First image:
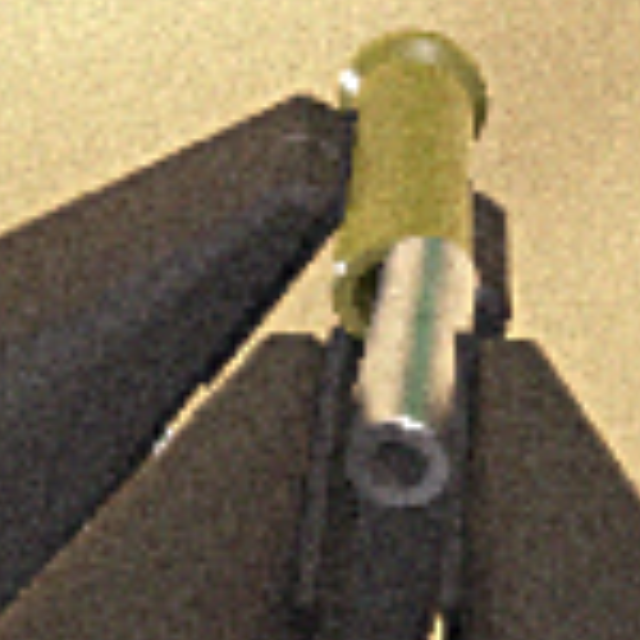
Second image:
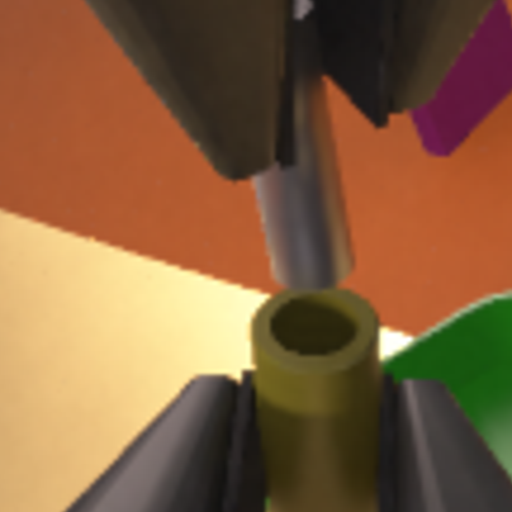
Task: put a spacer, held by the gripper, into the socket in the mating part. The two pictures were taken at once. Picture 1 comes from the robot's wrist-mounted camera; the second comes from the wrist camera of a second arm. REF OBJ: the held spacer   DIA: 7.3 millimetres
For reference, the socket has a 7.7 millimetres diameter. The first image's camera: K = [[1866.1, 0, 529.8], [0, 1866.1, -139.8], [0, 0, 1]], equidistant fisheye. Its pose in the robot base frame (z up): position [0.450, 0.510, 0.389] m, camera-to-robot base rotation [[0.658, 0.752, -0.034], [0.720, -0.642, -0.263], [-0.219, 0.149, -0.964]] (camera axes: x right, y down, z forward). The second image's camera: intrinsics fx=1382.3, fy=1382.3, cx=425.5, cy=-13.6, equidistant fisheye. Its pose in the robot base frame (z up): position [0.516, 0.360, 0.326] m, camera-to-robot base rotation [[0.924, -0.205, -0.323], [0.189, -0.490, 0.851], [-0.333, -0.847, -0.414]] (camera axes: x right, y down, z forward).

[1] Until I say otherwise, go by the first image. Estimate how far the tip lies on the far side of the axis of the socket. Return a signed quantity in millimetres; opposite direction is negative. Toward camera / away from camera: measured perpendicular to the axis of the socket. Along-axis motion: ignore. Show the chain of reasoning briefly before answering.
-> The first image: tip at (428, 277), socket at (399, 297)
The second image: tip at (314, 265), socket at (314, 324)
Let g be the gap along the axis, d the offset away from the first image's camera, and s the offset to the right in the first image
s ≈ 2.2 mm
In the first image it looks -1.8 mm out along the axis: 0.6 g + 0.8 d - 0.01 s = -1.8
In the second image it looks 5.1 mm out along the axis: 0.72 g - 0.63 d + 0.29 s = 5.1
Solving: g = 2.6 mm, d = -4.1 mm
Answer: -4.1

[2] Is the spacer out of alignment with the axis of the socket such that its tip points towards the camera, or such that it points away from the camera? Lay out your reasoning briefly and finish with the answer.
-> Tip at (428, 277)
20 mm back along its center line: (404, 422)
If it were straight, that would be at (421, 448)
The difference has a component of 23.5 px towards the camera
At about 10.91 px/mm, that's 23.5 / 10.91 = 2.2 mm
Its rear end leans asin(2.2 / 20) = 6° that way, so its tip points away from the camera
Answer: Away

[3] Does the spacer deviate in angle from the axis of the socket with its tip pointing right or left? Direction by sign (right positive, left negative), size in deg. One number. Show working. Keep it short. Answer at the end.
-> Tip at (428, 277)
20 mm back along its center line: (404, 422)
If it were straight, that would be at (421, 448)
The difference has a component of 18.7 px left
At about 14.73 px/mm, that's 18.7 / 14.73 = 1.3 mm
Its rear end leans asin(1.3 / 20) = 4° that way, so its tip points right
Answer: 4

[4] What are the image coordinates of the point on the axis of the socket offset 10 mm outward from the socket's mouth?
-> (394, 377)

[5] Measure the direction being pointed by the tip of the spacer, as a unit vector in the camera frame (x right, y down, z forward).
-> [0.03, -0.29, 0.96]

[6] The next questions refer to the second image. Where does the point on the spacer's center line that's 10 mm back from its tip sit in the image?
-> (296, 171)

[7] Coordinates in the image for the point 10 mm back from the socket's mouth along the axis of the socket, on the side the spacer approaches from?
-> (309, 235)

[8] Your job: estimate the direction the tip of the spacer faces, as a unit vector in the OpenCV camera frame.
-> [0.10, 0.89, 0.44]

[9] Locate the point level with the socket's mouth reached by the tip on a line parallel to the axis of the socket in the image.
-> (315, 287)

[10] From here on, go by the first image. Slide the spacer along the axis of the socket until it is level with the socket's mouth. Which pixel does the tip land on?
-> (429, 257)

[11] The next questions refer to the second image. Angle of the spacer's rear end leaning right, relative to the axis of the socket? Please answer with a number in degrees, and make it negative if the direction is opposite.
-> -6
